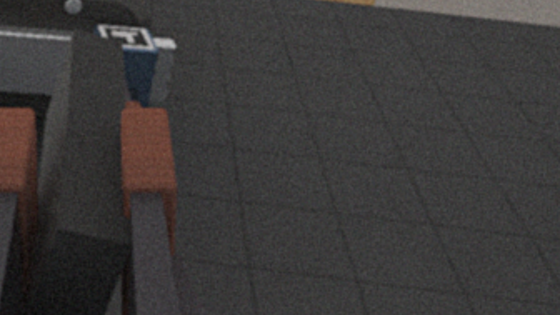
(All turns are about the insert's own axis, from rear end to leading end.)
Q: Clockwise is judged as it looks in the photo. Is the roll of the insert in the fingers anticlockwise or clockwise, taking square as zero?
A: clockwise
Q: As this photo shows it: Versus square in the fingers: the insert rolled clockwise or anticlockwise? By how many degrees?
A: clockwise, 16.4°
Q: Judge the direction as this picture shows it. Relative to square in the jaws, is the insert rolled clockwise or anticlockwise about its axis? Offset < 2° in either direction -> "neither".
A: clockwise
